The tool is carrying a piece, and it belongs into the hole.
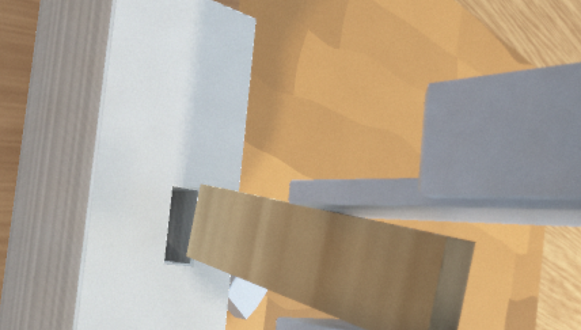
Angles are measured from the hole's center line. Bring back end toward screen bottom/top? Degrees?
Toward screen top, 8°
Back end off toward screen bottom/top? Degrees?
Toward screen bottom, 8°
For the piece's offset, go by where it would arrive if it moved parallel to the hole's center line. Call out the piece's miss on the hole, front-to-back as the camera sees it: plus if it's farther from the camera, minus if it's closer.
-0.7 mm
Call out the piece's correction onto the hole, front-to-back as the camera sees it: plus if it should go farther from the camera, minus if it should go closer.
+0.7 mm
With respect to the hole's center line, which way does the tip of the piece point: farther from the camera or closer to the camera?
farther
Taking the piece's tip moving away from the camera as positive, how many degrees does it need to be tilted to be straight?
-7°
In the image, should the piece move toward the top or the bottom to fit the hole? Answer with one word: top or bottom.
bottom
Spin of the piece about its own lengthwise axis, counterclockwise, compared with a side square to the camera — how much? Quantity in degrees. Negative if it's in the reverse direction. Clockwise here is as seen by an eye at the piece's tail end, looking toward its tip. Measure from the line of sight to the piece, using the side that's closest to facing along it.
7
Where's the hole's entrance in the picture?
(182, 225)
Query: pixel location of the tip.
(205, 221)
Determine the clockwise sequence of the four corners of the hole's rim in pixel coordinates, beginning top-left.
(173, 186), (199, 190), (191, 264), (165, 261)
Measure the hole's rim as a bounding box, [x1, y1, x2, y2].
[165, 186, 199, 264]
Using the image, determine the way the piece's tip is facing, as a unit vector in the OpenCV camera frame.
[-0.51, -0.12, 0.85]
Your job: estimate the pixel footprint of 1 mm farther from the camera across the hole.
3.7
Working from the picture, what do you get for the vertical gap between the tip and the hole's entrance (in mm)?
8.0 mm
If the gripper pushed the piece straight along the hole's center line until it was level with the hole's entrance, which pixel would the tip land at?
(180, 220)
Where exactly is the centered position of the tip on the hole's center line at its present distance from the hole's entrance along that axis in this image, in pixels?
(207, 227)
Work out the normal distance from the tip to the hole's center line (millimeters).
1.3 mm
